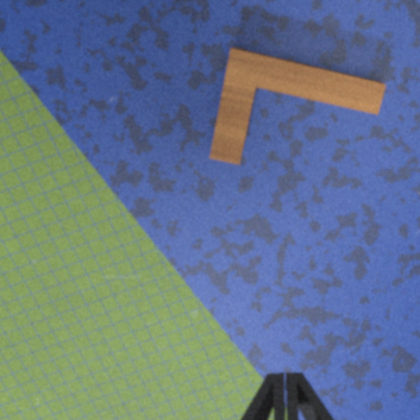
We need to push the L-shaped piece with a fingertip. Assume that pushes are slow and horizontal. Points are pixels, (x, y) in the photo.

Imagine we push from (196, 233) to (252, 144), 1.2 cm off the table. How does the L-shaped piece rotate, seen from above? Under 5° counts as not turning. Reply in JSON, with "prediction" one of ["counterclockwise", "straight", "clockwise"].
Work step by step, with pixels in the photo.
In the photo, it goes mostly up.
The center of mass is at (280, 94).
The push's line passes through the center of mass.
Pushing up, through the center of mass, slides it with almost no turn.
Answer: {"prediction": "straight"}
